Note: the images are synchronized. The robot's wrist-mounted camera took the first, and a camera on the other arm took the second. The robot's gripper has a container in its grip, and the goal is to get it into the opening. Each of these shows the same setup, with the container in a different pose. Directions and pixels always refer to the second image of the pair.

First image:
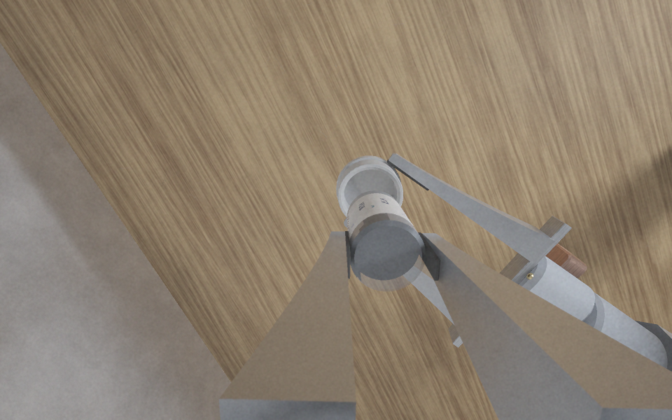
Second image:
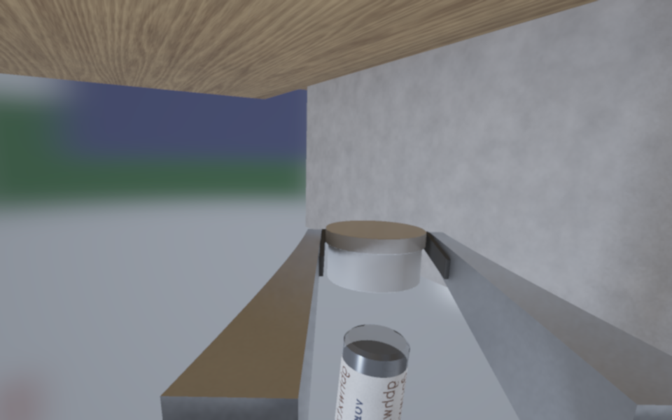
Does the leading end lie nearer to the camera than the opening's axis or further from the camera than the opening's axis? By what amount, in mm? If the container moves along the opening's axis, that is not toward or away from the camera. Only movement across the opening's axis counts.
2 mm nearer
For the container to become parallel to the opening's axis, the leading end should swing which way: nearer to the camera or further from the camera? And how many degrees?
1° further
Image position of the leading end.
[377, 338]

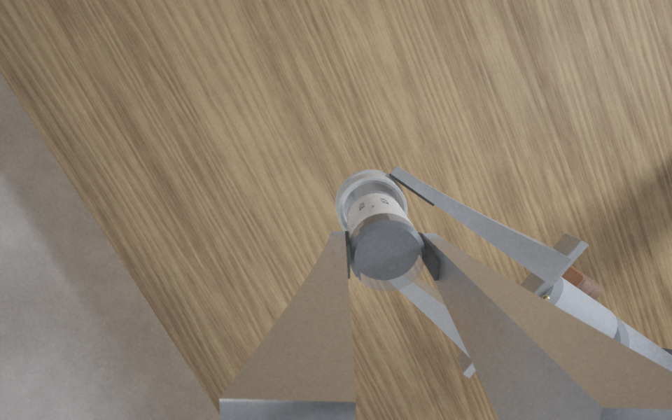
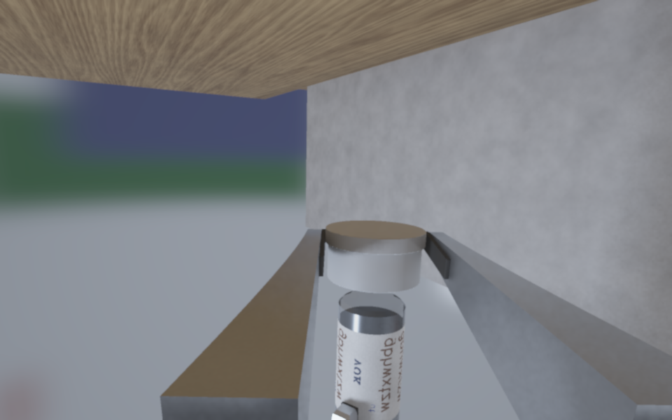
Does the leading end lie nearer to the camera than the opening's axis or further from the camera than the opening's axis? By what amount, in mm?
0 mm
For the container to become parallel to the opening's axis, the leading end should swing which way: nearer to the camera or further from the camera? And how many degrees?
0°
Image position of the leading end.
[372, 299]

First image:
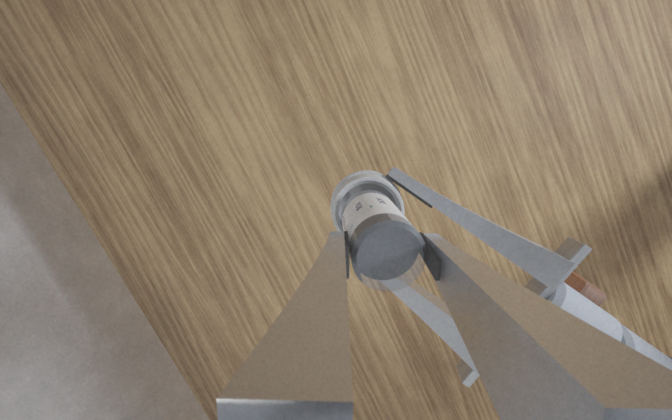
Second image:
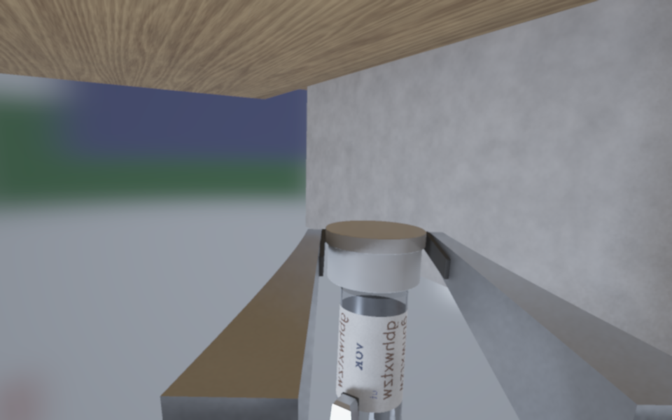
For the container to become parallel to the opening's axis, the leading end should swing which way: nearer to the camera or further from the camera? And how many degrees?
4° nearer
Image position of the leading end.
[374, 284]

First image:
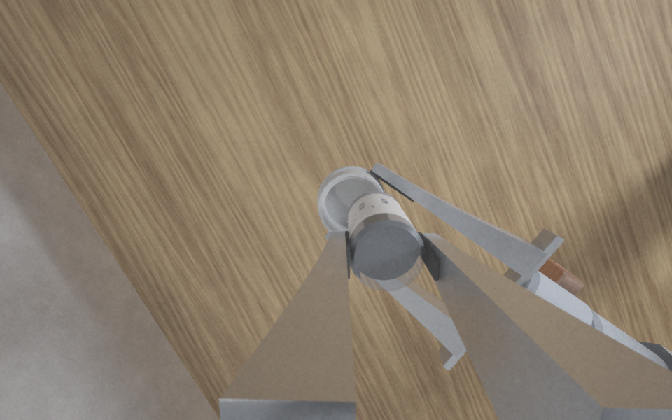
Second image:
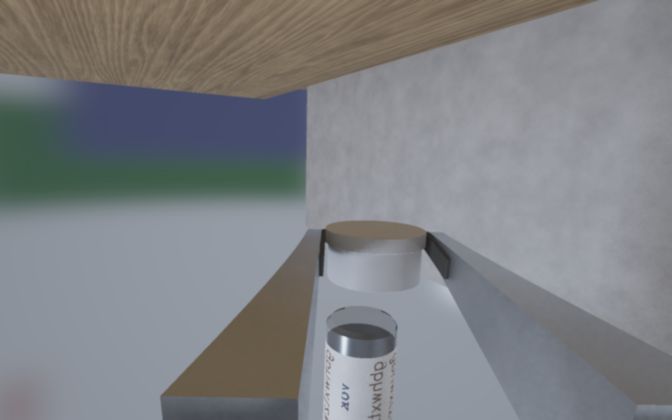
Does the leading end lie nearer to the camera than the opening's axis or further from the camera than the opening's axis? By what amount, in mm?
12 mm nearer
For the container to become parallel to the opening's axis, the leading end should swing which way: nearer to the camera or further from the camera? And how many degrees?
1° further
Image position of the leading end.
[362, 318]
